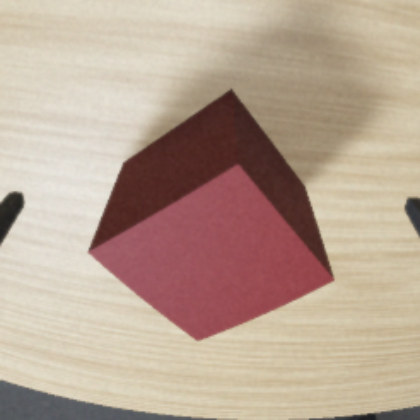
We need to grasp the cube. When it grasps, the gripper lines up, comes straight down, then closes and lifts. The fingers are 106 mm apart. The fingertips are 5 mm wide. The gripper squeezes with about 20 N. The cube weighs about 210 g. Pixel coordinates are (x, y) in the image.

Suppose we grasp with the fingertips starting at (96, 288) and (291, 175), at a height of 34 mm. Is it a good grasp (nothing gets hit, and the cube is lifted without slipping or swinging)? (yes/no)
yes
